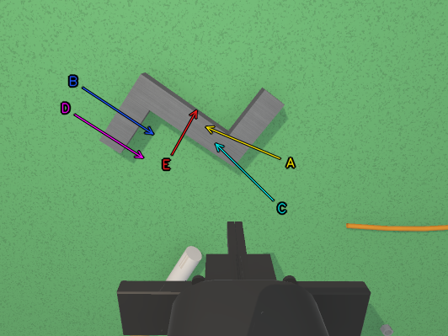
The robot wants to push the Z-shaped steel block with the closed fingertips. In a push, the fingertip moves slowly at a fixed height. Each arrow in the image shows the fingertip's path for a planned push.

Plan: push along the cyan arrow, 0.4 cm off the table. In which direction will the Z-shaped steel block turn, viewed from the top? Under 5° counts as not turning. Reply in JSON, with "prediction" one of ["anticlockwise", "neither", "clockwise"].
{"prediction": "neither"}
